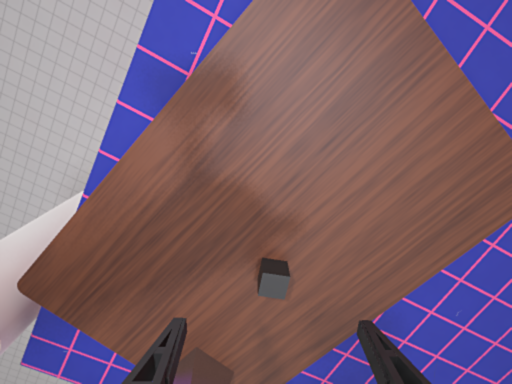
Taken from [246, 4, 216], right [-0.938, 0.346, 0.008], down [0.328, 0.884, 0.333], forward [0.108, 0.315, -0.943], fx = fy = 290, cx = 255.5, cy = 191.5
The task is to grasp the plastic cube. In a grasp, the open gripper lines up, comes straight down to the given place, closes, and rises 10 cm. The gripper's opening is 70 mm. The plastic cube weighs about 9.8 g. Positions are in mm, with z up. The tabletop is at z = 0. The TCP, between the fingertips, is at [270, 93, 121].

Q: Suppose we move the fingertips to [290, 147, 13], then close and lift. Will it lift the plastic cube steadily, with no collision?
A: Yes

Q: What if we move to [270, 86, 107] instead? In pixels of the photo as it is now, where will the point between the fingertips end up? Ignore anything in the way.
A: [265, 289]

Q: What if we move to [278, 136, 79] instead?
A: [280, 328]

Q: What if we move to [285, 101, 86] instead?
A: [247, 295]
